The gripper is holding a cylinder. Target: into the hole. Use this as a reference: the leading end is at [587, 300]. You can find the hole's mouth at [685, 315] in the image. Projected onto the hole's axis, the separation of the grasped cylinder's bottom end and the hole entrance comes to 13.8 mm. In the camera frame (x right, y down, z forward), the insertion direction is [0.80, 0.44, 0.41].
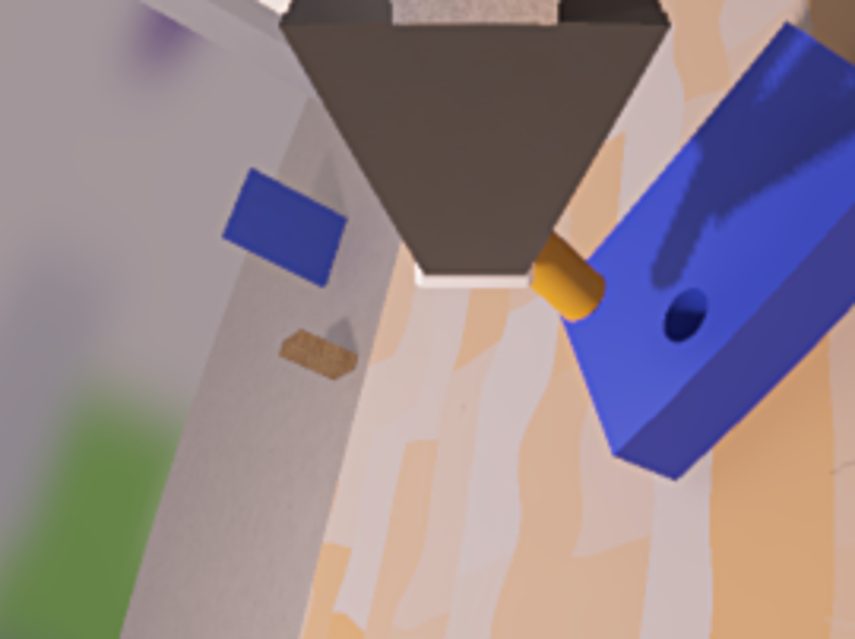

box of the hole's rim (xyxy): [663, 287, 707, 343]
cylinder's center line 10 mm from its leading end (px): [552, 268]
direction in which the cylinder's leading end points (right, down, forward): [0.68, 0.61, 0.41]
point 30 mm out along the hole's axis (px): [560, 242]
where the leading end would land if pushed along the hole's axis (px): [640, 329]
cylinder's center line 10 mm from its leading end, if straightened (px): [545, 277]
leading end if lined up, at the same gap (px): [631, 283]
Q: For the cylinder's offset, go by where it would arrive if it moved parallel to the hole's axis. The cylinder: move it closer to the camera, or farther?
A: Closer
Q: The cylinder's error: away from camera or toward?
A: Away from the camera.
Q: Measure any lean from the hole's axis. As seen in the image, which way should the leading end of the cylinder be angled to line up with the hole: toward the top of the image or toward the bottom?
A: top
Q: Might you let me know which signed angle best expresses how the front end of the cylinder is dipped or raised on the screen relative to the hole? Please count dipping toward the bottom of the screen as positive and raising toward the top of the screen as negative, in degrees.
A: +12°
